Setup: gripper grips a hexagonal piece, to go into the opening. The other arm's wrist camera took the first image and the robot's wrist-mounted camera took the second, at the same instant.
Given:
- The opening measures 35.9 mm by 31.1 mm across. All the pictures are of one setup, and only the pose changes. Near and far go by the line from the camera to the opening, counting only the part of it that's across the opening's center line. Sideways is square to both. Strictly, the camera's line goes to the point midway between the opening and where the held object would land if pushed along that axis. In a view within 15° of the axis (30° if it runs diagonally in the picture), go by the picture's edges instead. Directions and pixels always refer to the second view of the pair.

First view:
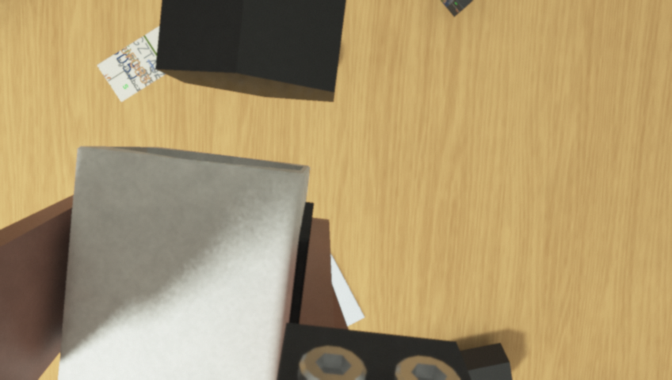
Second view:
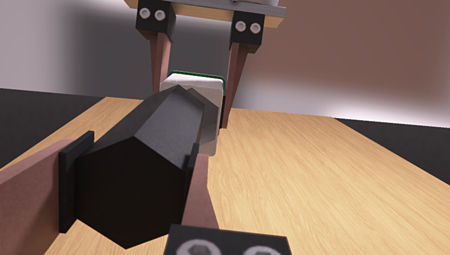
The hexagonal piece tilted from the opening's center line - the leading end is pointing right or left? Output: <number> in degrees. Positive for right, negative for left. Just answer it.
0

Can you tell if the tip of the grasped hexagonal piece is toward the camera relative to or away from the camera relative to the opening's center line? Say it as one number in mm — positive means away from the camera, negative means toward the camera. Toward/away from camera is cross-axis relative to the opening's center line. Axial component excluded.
-3

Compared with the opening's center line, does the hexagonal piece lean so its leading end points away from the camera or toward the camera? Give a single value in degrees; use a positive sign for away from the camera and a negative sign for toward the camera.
0

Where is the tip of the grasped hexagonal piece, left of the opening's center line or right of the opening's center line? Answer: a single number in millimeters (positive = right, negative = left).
-7

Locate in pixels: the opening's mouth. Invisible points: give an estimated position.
[188, 120]

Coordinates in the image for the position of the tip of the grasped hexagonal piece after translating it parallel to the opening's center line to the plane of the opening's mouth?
[178, 110]

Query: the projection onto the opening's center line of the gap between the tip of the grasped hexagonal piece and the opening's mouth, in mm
13

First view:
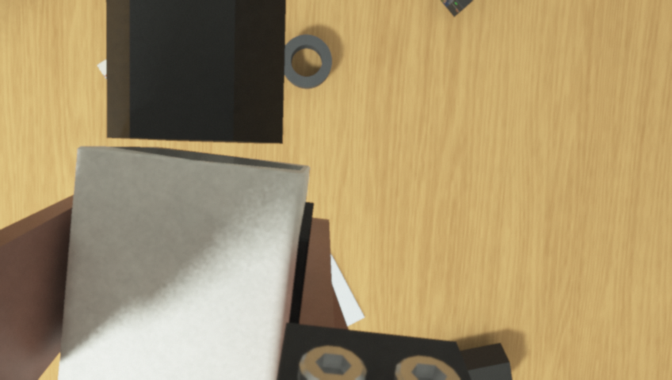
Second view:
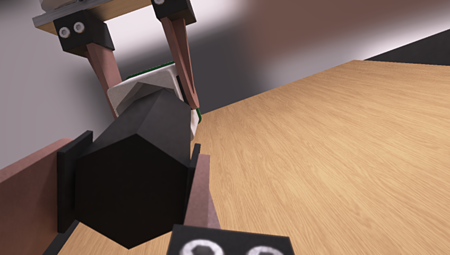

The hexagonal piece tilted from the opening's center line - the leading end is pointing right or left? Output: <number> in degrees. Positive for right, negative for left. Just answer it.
-5

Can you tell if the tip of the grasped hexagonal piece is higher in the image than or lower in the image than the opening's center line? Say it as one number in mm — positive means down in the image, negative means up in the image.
+2

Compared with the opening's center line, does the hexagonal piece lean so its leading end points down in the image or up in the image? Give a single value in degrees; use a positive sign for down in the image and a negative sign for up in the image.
+1

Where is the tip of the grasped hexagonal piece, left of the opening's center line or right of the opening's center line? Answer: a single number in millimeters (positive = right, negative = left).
+5

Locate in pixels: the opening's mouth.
[151, 115]

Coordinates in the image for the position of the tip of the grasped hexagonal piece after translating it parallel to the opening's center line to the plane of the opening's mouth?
[162, 118]

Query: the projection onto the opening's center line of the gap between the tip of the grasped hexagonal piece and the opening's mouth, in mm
2

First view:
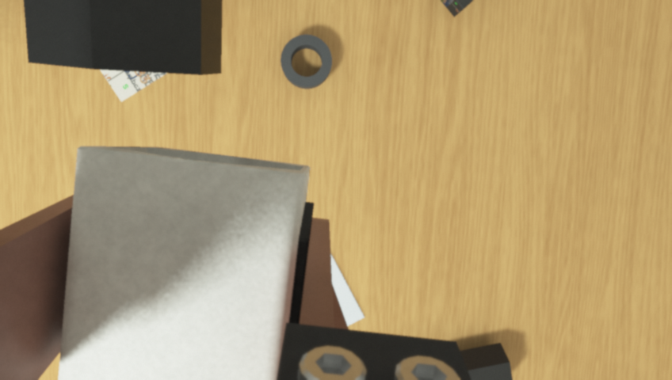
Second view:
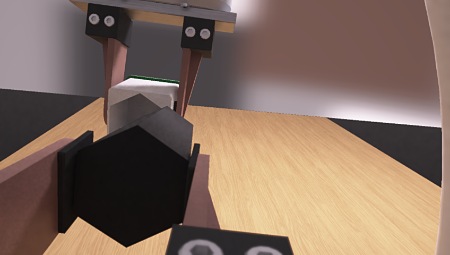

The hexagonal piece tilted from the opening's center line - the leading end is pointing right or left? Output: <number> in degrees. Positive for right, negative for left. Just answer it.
-4

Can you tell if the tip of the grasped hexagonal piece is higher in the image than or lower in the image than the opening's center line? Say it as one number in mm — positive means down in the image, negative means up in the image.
+2

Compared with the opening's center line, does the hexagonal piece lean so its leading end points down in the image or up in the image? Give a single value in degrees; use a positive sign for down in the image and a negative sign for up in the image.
+9

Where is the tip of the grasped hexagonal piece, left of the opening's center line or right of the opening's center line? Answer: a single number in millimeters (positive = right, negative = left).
+16

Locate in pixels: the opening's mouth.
[138, 125]

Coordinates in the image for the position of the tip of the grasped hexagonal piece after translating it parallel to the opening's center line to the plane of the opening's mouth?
[168, 129]

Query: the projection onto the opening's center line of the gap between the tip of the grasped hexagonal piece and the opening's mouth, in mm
14

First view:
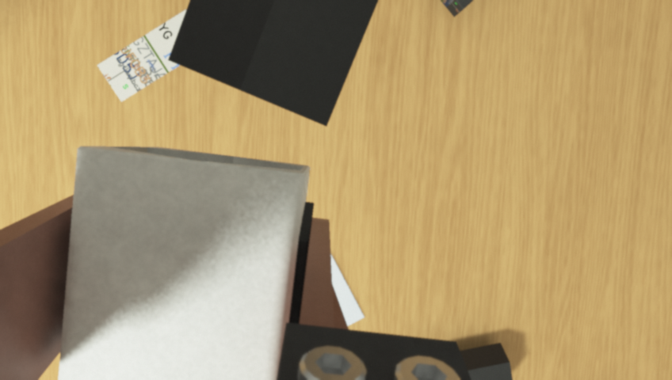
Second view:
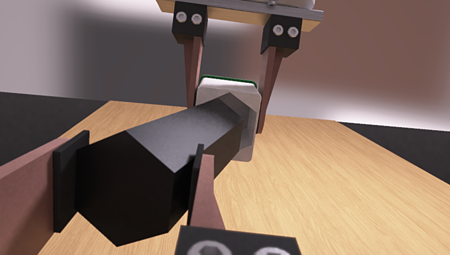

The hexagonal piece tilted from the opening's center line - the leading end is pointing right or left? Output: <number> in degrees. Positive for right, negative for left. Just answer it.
+15

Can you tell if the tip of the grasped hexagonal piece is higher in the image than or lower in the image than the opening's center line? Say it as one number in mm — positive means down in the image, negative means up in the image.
-1

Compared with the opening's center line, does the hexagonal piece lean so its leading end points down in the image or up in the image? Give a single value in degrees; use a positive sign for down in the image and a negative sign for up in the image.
+4

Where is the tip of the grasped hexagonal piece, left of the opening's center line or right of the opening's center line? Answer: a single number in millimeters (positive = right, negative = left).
-6

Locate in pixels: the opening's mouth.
[225, 125]

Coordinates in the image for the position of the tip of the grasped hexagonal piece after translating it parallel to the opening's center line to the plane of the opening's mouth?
[214, 124]

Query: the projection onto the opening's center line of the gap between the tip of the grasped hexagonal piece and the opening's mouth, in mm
12

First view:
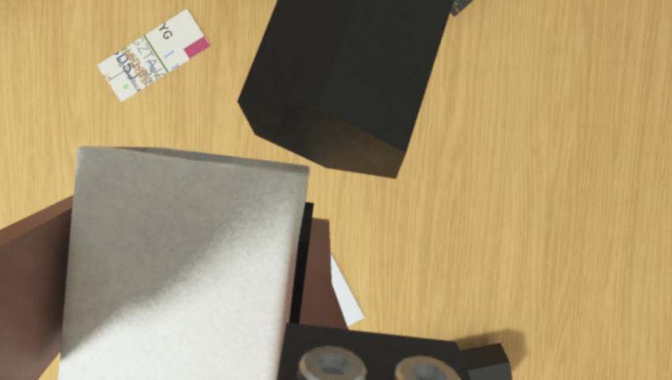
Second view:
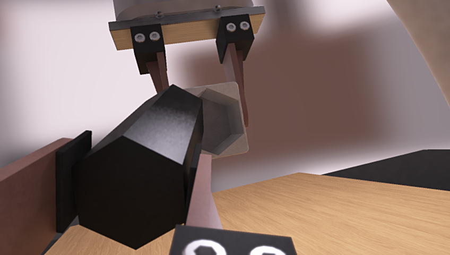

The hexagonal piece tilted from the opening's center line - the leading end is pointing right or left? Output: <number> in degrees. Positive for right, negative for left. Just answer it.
+9

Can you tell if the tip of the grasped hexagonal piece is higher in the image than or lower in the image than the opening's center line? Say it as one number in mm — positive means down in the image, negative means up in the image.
-2

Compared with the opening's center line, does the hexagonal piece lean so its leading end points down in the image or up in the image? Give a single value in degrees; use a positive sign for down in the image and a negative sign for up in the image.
-18

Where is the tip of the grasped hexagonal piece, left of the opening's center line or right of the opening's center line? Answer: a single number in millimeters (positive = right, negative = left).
-19

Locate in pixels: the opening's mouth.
[212, 121]

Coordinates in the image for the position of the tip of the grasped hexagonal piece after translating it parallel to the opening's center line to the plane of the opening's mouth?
[174, 116]

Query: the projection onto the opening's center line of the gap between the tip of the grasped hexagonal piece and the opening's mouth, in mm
5

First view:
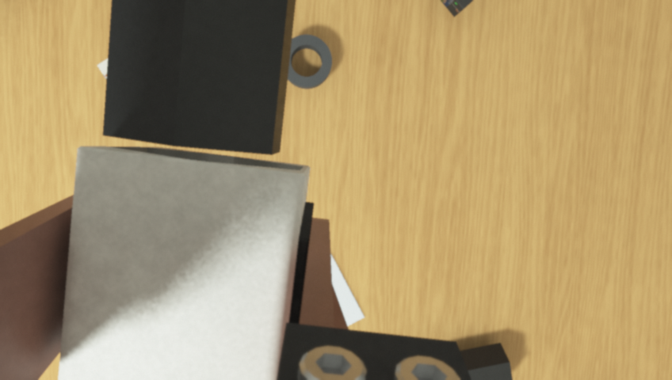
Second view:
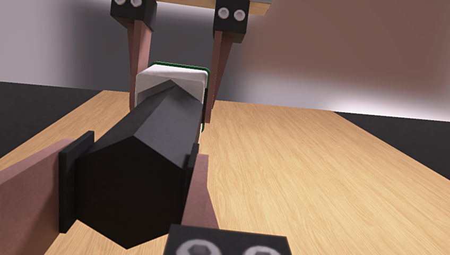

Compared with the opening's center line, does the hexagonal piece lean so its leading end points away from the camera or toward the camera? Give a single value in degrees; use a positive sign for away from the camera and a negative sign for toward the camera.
+2

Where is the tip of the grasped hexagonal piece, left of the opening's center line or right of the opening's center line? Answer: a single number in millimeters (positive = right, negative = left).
+3

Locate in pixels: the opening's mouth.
[167, 114]

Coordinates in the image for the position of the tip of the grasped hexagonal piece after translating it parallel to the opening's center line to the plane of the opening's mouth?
[174, 115]

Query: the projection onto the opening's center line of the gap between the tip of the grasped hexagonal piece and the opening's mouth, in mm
2
